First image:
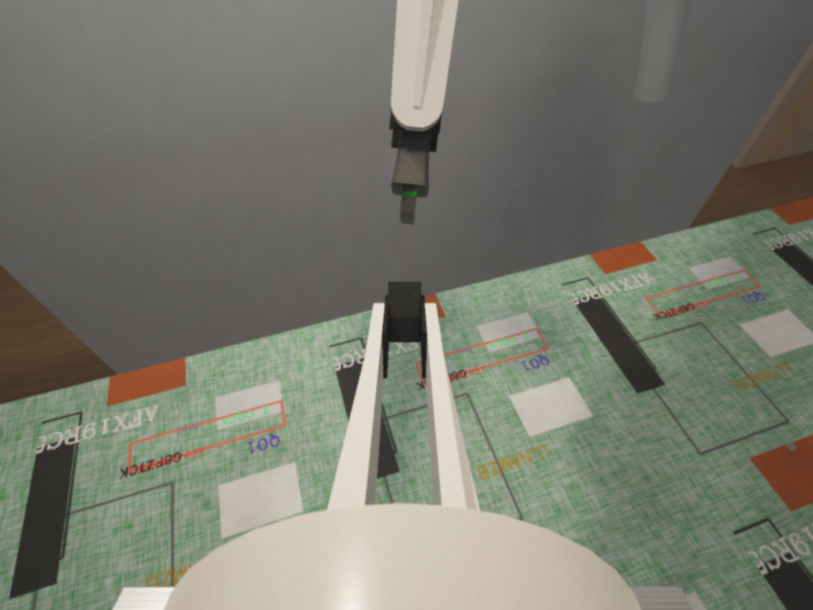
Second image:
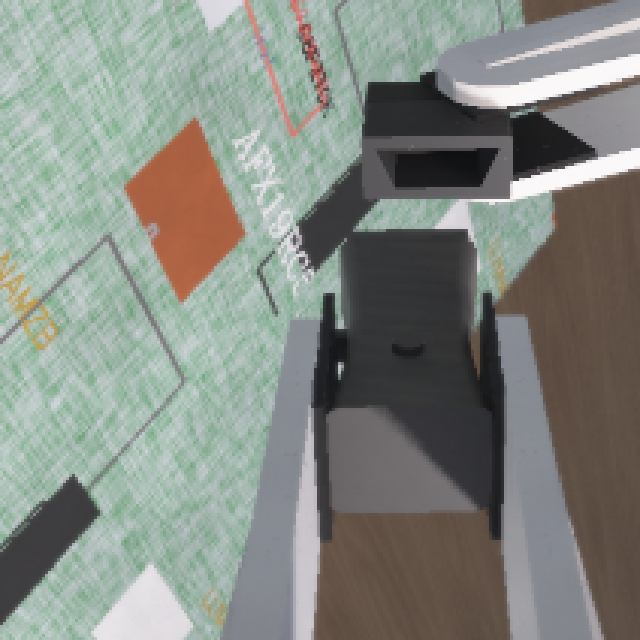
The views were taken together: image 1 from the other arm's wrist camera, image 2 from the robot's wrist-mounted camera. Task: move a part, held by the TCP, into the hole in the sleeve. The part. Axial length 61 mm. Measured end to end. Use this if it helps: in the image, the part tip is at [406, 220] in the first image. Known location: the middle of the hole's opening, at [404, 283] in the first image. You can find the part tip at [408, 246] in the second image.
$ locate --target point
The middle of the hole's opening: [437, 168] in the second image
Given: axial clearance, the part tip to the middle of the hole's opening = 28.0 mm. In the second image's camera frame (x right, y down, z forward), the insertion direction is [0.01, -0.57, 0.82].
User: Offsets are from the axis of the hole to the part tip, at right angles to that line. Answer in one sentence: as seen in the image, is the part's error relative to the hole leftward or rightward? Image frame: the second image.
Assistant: Its error is leftward.

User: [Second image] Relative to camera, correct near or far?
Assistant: Far

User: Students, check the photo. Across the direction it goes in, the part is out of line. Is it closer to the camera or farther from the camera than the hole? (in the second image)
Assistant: Closer

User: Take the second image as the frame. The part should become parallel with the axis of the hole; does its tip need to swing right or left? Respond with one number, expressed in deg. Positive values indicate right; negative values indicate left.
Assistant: +1

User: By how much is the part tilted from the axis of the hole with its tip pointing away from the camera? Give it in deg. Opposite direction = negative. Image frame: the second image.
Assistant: +6

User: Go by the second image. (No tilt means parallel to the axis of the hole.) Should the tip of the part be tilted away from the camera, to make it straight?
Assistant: No

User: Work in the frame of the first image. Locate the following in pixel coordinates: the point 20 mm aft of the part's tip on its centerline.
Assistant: [411, 174]

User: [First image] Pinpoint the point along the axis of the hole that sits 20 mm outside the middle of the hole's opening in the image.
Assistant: [404, 236]

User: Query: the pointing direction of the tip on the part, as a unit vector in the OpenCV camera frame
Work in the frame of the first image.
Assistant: [-0.10, 0.99, 0.00]

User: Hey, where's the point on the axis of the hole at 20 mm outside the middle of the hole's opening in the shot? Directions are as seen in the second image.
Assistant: [437, 225]

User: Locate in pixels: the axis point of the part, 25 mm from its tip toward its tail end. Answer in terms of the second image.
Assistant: [408, 320]

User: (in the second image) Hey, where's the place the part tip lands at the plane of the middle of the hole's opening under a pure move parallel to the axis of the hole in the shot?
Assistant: [410, 164]

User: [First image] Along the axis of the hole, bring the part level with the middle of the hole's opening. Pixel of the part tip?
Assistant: [406, 284]

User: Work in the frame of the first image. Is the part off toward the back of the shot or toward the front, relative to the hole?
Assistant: Toward the back

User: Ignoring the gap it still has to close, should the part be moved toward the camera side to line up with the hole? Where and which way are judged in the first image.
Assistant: Yes
